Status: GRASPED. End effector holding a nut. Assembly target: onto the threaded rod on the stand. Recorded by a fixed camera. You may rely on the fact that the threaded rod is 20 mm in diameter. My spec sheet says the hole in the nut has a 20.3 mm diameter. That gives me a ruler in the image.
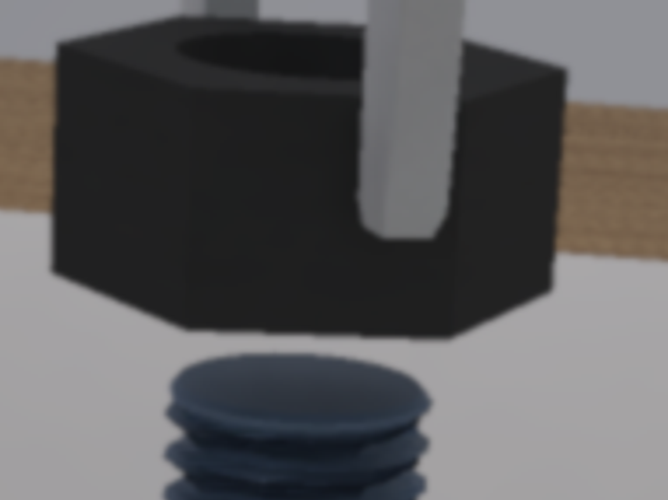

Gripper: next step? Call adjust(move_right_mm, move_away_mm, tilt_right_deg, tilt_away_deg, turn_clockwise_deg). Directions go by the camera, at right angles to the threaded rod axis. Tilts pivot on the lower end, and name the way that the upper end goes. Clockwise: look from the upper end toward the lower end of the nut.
adjust(0.0, 0.1, 0, 0, 0)
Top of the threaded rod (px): [300, 382]
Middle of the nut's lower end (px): [304, 285]
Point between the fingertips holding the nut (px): [302, 173]
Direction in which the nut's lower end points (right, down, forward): [-0.08, 0.95, 0.29]
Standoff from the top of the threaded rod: 7.4 mm
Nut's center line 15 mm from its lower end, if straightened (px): [314, 82]
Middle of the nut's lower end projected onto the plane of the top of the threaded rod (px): [299, 382]
